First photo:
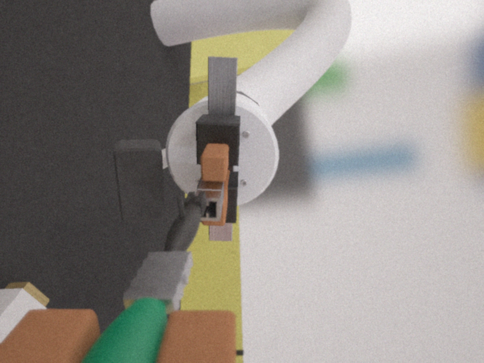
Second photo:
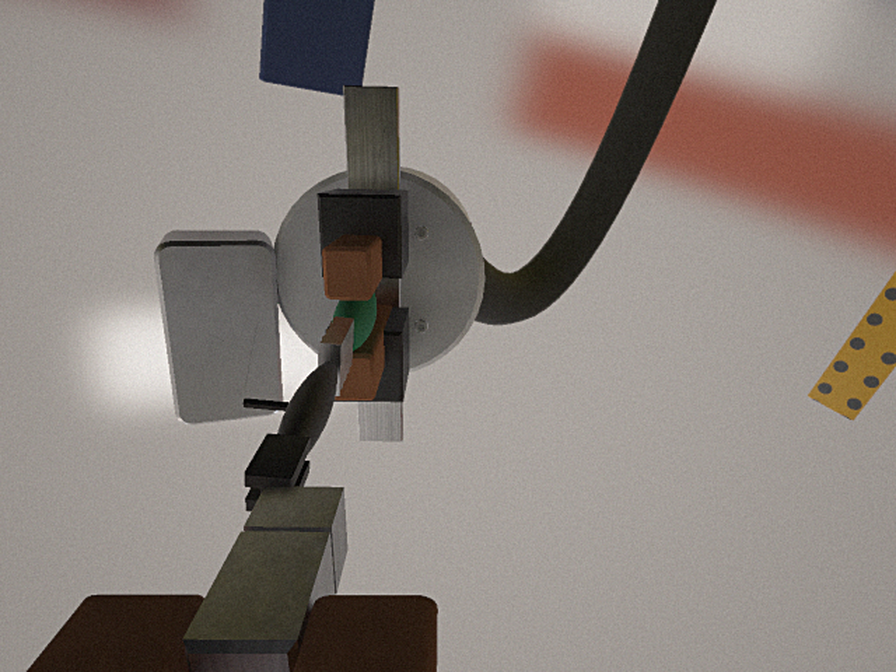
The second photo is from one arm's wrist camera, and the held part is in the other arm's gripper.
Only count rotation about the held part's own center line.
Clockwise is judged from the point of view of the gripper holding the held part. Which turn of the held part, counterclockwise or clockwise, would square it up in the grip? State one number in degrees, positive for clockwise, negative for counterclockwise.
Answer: +5
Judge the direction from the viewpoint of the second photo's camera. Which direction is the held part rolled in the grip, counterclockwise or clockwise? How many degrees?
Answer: 5° clockwise
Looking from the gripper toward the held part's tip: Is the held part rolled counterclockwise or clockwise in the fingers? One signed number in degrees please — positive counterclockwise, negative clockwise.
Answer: +5
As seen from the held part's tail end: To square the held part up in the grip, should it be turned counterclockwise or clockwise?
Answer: clockwise
